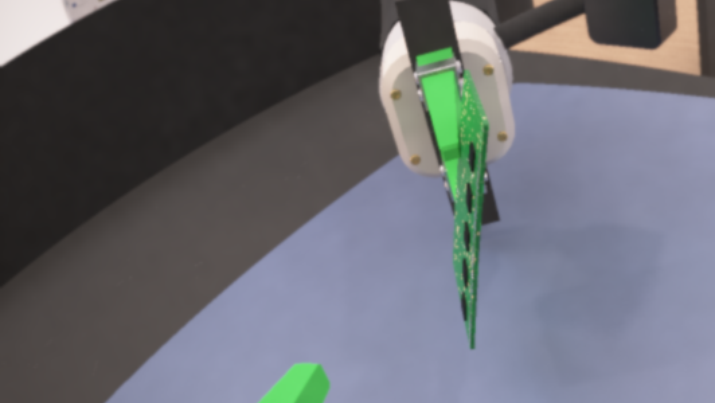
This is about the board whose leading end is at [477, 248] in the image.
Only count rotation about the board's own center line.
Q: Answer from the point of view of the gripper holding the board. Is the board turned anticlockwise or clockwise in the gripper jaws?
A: anticlockwise
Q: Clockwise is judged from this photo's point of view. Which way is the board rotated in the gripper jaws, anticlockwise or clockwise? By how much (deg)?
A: clockwise, 17°
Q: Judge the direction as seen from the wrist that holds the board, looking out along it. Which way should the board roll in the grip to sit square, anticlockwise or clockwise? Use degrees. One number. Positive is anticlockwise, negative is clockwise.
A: -17
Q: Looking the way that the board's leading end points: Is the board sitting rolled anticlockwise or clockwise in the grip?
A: anticlockwise
